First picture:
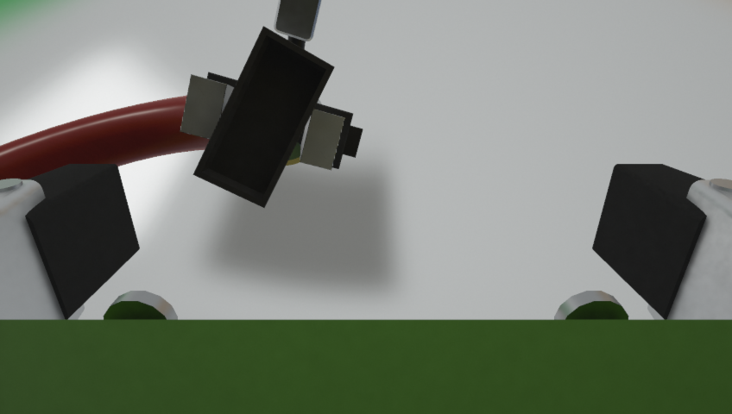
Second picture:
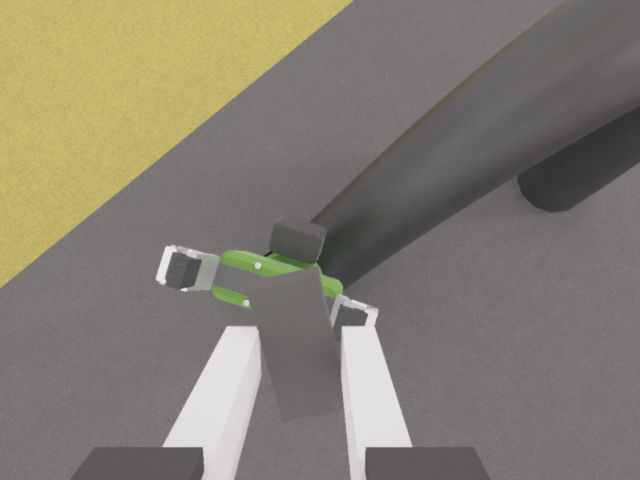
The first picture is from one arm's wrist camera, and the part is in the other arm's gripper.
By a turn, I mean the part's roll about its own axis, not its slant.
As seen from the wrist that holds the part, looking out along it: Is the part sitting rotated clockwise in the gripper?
no
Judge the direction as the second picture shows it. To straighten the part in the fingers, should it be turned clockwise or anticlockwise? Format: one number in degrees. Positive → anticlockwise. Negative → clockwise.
-13
